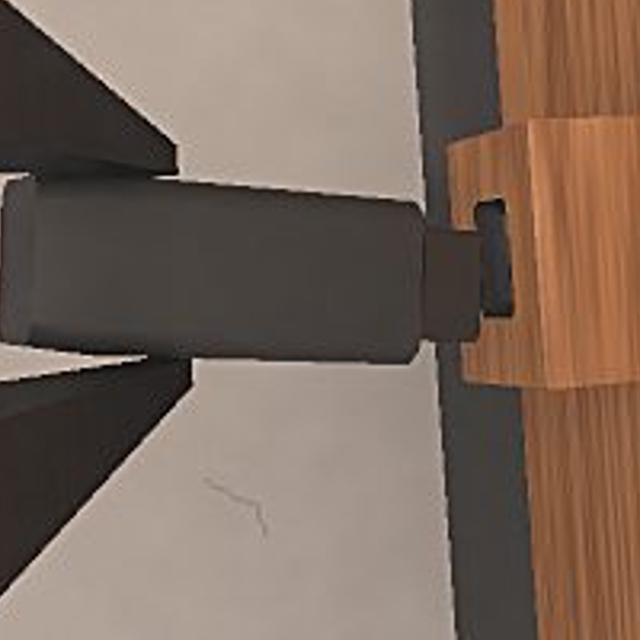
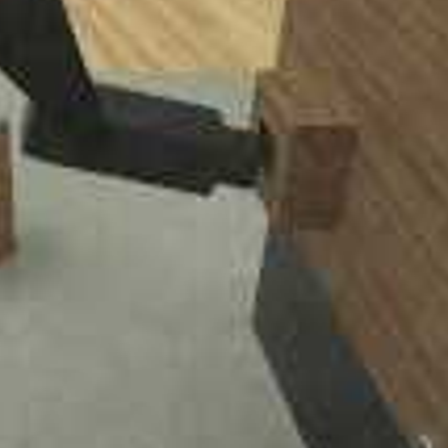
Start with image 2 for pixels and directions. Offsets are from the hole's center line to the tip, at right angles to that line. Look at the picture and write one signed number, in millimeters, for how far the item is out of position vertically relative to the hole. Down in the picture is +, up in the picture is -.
+2.6 mm
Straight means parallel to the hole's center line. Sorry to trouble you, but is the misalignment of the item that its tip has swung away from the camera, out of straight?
No
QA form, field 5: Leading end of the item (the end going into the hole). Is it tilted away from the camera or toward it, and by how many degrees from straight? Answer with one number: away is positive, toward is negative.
-2°
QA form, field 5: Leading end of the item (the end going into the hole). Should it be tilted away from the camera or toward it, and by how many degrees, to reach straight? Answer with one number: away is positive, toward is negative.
2°
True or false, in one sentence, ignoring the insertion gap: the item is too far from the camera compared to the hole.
False, it is not too far from the camera.
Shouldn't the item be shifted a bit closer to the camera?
No
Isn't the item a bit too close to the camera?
Yes
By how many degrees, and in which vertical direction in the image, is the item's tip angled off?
11° down
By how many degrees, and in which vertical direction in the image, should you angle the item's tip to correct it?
11° up
